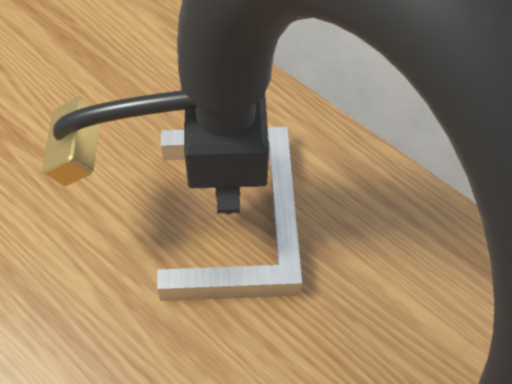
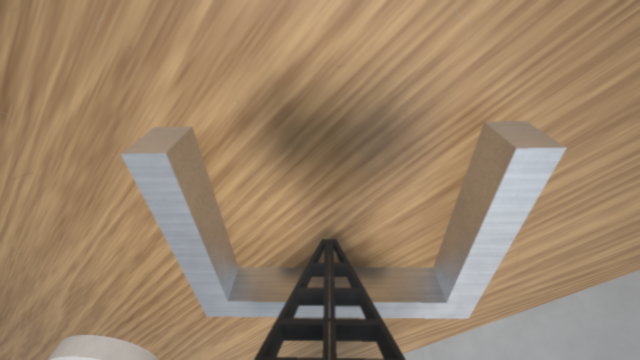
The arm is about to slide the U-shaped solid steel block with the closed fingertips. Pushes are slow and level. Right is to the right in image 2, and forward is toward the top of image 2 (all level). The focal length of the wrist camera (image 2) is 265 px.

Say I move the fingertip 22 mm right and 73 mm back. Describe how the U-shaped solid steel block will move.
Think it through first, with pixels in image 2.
The push goes from [328, 241] to [359, 315].
In image 2, it goes mostly down.
The center of mass is at [335, 259].
The push's line passes through the center of mass.
Pushing down, through the center of mass, slides it with almost no turn.
Answer: It slides along with almost no turn.

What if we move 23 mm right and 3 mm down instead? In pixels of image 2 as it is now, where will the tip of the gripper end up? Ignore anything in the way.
[372, 237]

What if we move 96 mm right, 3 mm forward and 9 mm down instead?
[509, 228]

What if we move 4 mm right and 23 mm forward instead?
[338, 207]

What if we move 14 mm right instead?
[355, 242]

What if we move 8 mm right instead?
[344, 242]

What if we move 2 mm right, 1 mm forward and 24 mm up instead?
[334, 281]
